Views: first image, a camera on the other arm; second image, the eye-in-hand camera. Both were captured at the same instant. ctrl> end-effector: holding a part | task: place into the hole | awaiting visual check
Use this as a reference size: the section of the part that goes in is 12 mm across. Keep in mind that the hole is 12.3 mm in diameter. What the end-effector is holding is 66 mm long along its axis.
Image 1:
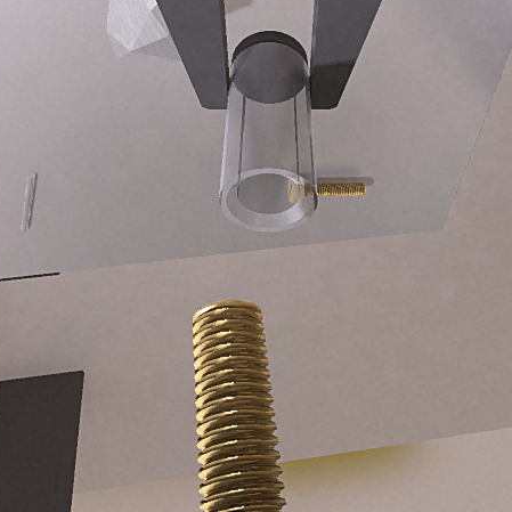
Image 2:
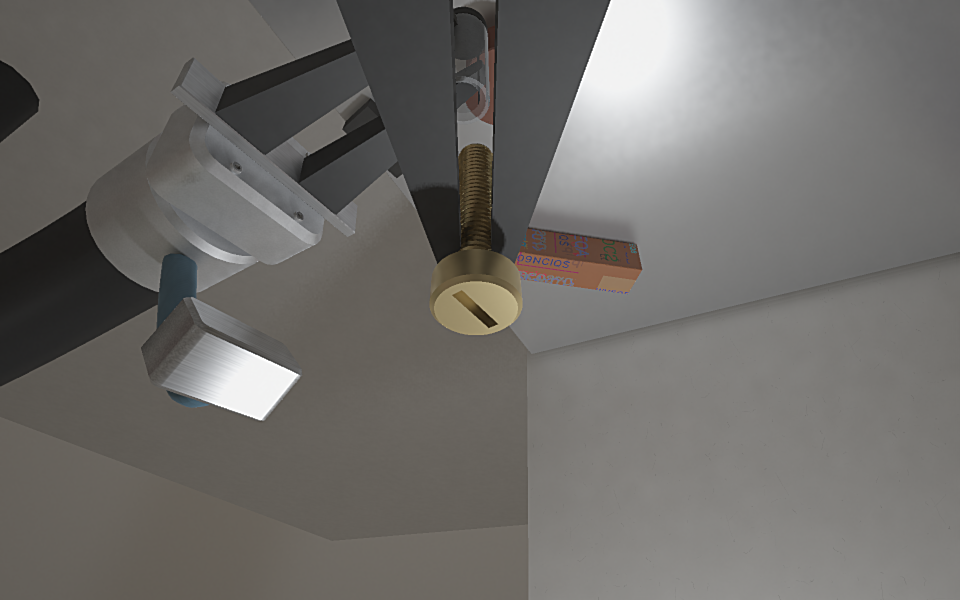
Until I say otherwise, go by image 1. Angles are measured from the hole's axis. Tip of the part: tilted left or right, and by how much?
Left by 7.8°
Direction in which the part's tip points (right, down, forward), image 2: [0.00, -0.75, 0.66]
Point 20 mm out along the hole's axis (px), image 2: (462, 139)
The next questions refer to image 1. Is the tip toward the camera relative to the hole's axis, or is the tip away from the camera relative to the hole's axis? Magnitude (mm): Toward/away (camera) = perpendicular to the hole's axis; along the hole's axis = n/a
1.8 mm away
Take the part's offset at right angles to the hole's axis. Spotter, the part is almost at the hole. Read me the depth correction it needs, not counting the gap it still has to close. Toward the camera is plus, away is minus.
+1.8 mm
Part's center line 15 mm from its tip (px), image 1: (235, 408)
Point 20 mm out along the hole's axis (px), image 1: (267, 293)
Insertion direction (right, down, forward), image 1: [0.00, -0.72, 0.69]
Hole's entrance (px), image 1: (268, 202)
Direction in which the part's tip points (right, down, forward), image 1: [-0.13, -0.76, 0.64]
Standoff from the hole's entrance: 23.2 mm
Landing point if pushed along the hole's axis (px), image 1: (234, 207)
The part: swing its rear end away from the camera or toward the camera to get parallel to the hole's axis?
Toward
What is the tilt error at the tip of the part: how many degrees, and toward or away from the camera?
3.6° toward the camera
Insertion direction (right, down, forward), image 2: [-0.01, -0.84, 0.54]
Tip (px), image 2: (475, 158)
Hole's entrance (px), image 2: (462, 101)
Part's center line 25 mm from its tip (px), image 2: (475, 204)
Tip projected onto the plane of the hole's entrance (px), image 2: (475, 114)
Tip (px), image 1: (227, 314)
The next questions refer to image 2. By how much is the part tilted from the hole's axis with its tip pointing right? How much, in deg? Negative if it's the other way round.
0.4
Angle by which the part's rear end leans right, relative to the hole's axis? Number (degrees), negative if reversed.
-0.4
